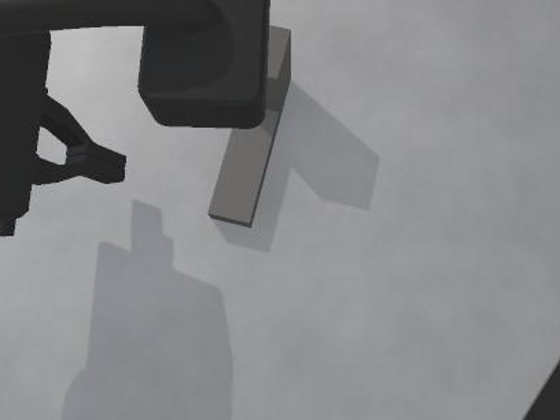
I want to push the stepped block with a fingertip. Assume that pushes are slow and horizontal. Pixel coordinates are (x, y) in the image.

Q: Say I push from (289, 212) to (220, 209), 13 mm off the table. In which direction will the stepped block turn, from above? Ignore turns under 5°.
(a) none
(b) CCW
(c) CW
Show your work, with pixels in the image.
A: In the image, it goes mostly left.
The center of mass is at (257, 108). Projected to the push's height, it's at (257, 114).
The push's line passes below the center of mass.
Pushing left, below the center of mass, turns it clockwise.
Answer: c
